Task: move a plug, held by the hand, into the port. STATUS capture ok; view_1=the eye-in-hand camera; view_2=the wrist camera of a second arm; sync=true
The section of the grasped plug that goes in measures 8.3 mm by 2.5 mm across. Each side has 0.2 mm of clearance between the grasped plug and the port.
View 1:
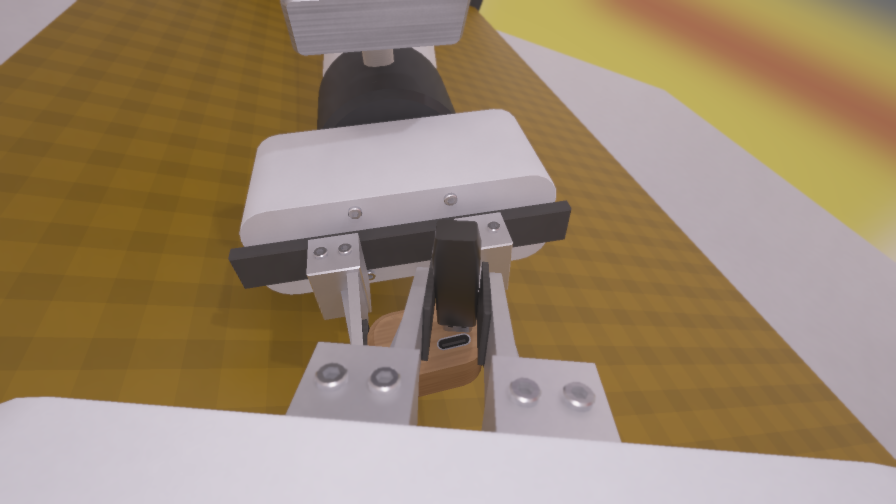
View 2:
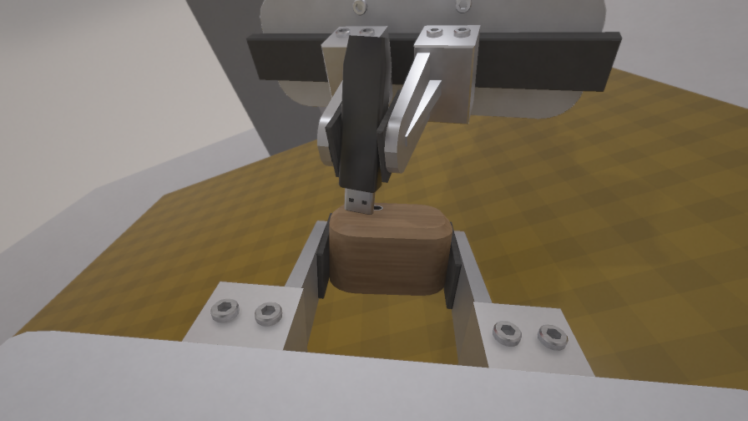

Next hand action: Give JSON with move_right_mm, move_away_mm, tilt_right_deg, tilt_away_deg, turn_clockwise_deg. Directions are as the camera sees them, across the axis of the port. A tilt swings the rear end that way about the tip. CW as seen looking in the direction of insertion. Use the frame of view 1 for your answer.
{"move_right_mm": -0.8, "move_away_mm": -4.0, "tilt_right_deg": 1, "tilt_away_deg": 0, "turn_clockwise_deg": -19}
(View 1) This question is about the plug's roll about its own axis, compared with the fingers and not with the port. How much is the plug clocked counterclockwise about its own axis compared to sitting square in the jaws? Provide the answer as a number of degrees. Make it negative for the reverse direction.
0
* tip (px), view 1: (457, 328)
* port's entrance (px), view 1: (453, 341)
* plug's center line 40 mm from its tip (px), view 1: (456, 238)
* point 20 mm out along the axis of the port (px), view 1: (455, 304)
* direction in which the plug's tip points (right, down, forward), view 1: [0.02, 0.60, 0.80]
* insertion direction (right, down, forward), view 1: [0.00, 0.60, 0.80]
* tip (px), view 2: (358, 211)
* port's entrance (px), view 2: (366, 207)
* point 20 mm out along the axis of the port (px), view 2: (369, 135)
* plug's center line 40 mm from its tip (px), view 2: (368, 50)
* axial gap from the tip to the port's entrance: 0.2 mm
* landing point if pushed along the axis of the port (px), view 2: (358, 212)
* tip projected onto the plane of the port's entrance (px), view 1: (457, 328)
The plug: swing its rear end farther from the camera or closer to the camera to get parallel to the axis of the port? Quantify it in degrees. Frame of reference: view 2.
0°
